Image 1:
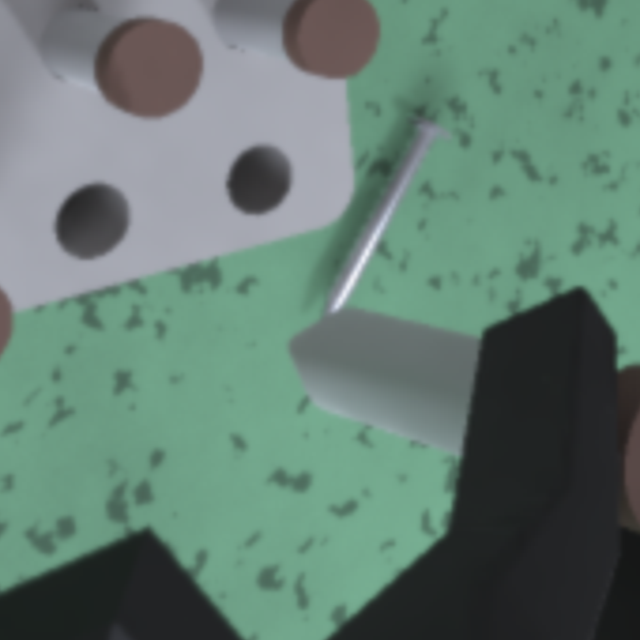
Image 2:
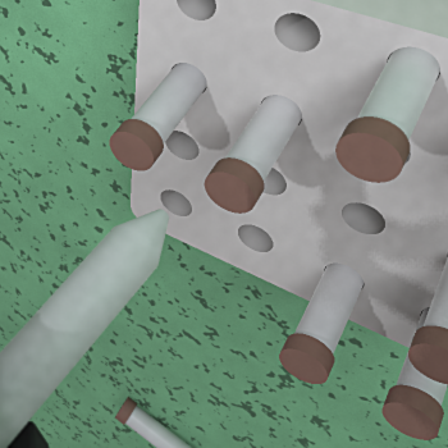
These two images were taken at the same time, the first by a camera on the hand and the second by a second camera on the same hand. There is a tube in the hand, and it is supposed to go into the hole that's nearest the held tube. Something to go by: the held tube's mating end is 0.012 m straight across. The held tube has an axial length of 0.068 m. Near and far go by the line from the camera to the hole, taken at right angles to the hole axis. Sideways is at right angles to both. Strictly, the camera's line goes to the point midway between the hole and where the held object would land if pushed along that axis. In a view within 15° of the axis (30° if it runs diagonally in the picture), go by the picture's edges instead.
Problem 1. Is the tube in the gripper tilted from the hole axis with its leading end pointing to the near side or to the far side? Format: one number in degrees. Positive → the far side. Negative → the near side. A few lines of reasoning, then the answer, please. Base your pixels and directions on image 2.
Leading end at (163, 214)
50 mm back along its center line: (11, 388)
If it were straight, that would be at (35, 397)
The difference has a component of 11.2 px to the far side
At about 2.07 px/mm, that's 11.2 / 2.07 = 5.4 mm
Its back end leans asin(5.4 / 50) = 6° that way, so its leading end points to the near side
Final answer: -6
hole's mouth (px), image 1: (93, 221)
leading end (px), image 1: (297, 345)
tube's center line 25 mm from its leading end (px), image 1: (413, 379)
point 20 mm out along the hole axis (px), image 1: (133, 245)
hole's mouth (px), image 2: (297, 32)
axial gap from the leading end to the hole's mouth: 77.8 mm
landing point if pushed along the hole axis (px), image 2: (292, 28)
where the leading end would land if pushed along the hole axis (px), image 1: (101, 224)
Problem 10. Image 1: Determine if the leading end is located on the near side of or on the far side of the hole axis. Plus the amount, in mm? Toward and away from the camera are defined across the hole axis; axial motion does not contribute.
1.5 mm to the far side
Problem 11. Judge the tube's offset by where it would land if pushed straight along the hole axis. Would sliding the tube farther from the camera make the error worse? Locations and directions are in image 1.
Yes
